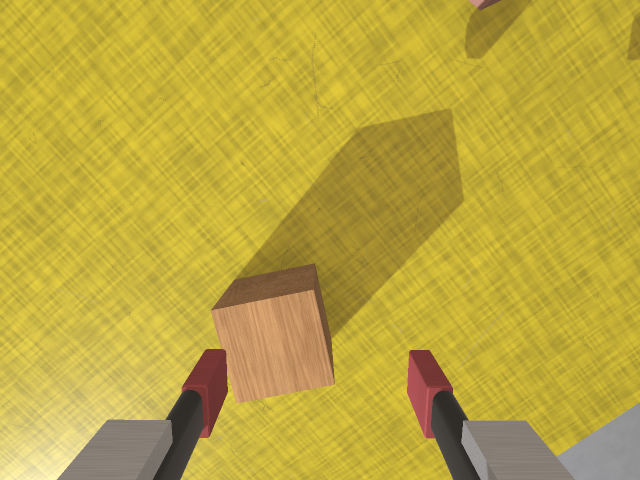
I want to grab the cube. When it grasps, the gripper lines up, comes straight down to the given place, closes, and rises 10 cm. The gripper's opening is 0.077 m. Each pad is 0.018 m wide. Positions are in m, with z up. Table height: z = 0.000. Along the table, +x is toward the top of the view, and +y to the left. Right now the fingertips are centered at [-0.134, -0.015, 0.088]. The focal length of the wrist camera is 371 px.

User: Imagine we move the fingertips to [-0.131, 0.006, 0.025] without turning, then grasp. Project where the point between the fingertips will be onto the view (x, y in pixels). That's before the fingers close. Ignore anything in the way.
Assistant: [283, 311]

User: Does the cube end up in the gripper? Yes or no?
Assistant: Yes

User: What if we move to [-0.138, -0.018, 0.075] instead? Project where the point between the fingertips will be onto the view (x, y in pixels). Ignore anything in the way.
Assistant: [325, 367]
